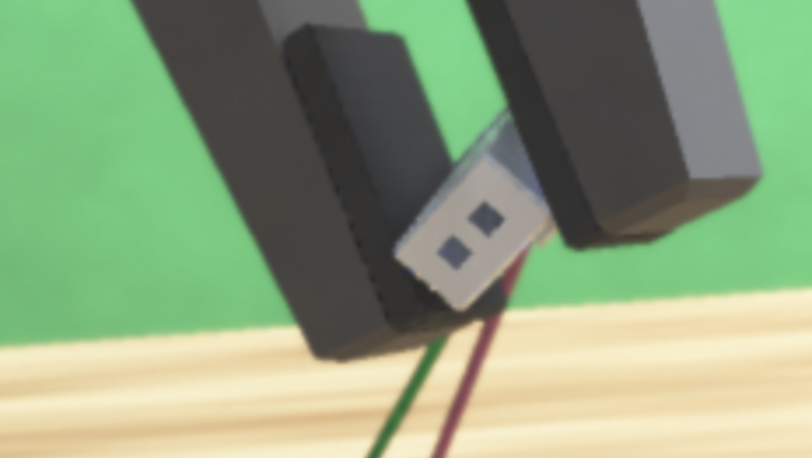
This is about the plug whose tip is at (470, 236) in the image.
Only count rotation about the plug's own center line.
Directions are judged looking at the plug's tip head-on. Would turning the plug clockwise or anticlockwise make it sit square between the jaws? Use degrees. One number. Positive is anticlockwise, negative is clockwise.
-18
